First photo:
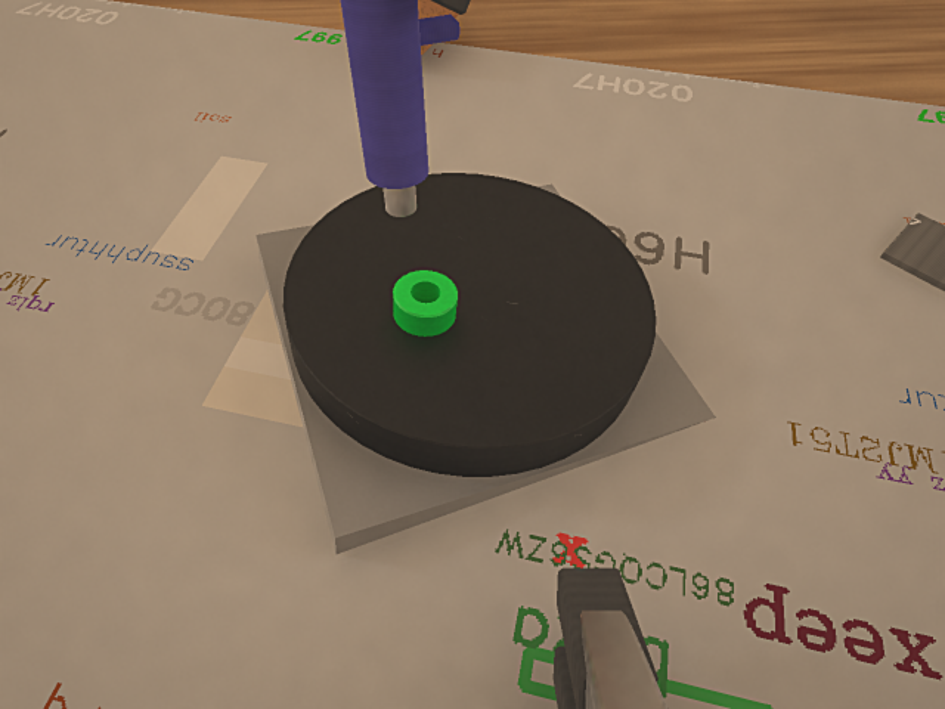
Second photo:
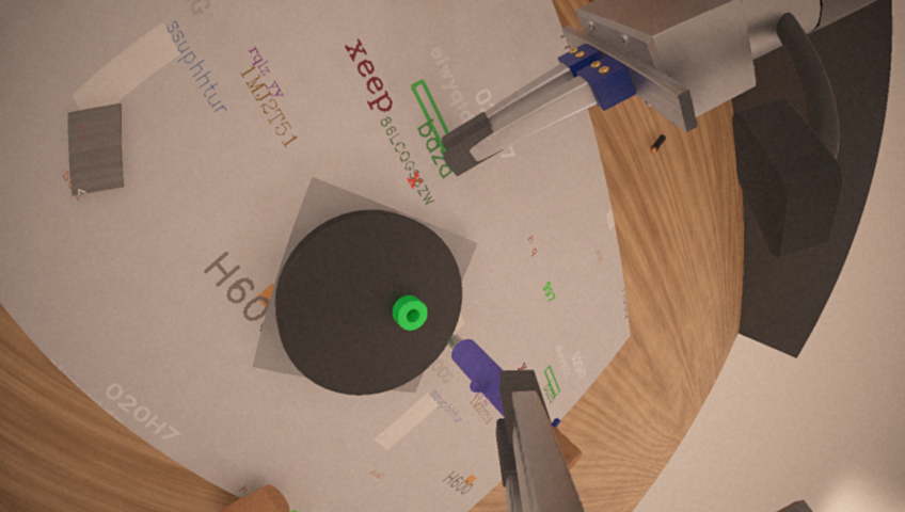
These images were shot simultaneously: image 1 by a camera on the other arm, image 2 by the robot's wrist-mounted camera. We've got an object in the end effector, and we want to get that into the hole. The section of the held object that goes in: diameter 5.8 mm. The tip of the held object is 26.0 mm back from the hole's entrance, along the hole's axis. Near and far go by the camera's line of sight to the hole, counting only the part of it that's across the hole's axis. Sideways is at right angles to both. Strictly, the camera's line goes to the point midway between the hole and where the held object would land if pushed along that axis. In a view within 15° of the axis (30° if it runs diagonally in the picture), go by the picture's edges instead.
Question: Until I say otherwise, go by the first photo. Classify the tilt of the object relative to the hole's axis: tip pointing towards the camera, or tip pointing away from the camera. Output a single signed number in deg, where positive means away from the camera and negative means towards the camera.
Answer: -5.1
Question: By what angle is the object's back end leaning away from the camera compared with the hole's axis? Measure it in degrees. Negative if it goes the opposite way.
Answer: +5.1
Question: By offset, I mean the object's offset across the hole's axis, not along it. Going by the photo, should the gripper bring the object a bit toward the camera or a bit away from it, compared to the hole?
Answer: A bit away from the camera, 3.4 mm.
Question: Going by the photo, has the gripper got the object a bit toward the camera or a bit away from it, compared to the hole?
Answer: A bit toward the camera, 3.4 mm.
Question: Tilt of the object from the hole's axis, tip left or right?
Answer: right
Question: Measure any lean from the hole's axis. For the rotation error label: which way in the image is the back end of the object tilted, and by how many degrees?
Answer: Left, 5.5°
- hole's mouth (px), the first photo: (425, 292)
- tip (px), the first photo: (401, 208)
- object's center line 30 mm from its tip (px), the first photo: (383, 41)
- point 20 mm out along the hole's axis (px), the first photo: (429, 222)
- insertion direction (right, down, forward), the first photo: [-0.09, 0.61, 0.78]
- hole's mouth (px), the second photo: (413, 315)
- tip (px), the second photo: (453, 340)
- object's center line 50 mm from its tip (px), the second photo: (532, 422)
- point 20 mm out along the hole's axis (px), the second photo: (433, 334)
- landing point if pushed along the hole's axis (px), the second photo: (425, 315)
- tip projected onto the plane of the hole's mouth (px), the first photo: (401, 302)
